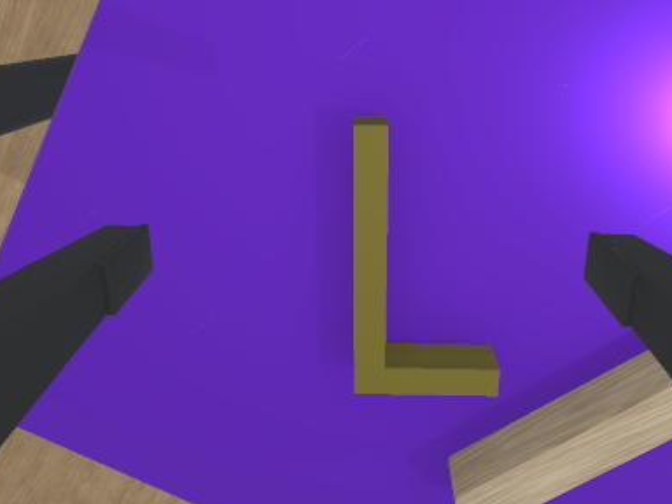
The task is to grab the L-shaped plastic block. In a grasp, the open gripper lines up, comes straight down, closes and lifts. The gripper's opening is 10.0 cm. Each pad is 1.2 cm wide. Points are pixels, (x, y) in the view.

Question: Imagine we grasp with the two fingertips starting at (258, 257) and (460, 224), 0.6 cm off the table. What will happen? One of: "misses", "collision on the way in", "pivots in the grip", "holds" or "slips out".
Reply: holds
